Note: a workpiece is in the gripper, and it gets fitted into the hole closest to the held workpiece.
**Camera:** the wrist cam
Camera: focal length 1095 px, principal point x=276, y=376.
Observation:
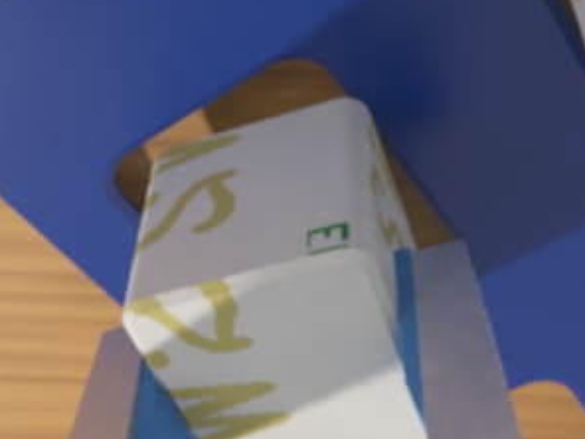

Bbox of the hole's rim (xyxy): [96, 46, 477, 362]
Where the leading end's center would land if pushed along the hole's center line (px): x=301, y=231
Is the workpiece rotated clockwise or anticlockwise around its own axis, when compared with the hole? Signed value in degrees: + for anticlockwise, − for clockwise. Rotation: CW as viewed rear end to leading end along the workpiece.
-15
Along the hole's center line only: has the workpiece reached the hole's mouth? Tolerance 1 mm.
Yes
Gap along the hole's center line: 1.0 mm
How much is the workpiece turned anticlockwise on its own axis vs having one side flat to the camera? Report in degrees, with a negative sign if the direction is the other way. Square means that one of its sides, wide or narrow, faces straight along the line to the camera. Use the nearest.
21
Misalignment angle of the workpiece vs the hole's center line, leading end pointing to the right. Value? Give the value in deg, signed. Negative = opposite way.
1
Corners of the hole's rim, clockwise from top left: x=96, y=176, x=306, y=46, x=477, y=271, x=284, y=362
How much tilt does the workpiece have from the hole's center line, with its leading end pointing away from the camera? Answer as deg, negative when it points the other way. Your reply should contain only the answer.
2
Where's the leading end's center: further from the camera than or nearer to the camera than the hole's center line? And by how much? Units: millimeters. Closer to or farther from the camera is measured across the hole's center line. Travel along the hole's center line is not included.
0.8 mm further
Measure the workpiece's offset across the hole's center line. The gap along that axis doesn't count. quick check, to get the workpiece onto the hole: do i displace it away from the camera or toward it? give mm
toward the camera, 0.8 mm
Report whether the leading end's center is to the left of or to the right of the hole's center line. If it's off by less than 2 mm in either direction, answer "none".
none
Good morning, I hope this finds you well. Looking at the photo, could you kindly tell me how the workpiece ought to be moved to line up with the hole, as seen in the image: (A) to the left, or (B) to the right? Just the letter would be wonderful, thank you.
A
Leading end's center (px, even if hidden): x=301, y=236
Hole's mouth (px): x=293, y=225
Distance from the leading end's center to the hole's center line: 1.2 mm
